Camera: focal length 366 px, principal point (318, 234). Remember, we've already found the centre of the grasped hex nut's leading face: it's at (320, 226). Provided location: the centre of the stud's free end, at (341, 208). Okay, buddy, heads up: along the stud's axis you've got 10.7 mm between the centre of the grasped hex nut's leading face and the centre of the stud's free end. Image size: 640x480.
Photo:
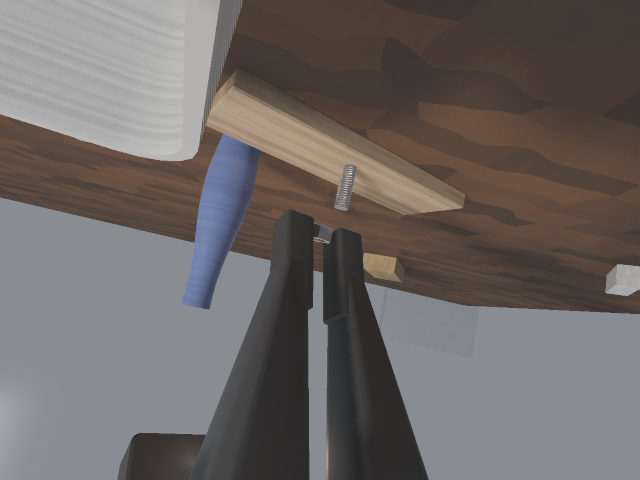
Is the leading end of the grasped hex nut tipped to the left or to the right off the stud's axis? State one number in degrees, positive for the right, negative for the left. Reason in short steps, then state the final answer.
Leading end at (320, 226)
10 mm back along its center line: (313, 252)
If it were straight, that would be at (314, 252)
The difference has a component of 0.7 px to the left
At about 2.71 px/mm, that's 0.7 / 2.71 = 0.3 mm
Its rear end leans asin(0.3 / 10) = 2° that way, so its leading end points to the right
Answer: 2

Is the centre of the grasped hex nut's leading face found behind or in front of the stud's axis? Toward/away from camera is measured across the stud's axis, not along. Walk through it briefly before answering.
Leading end at (320, 226), stud at (341, 208)
Gap along the axis ≈ 10.7 mm
Pushed straight on, it lands at (326, 199)
Its miss has a component of 5.3 px toward the viewer
Scale that way ≈ 0.71 px/mm
Offset = 5.3 / 0.71 = 7.5 mm
Answer: in front

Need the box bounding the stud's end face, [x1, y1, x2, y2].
[333, 205, 348, 210]

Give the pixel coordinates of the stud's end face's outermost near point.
(341, 206)

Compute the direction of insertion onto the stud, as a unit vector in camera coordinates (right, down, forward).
[0.22, -0.96, 0.19]

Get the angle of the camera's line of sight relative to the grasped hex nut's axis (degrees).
80

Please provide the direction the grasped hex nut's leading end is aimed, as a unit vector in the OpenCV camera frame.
[0.24, -0.96, 0.14]

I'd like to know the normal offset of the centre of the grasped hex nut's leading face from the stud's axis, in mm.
9.7
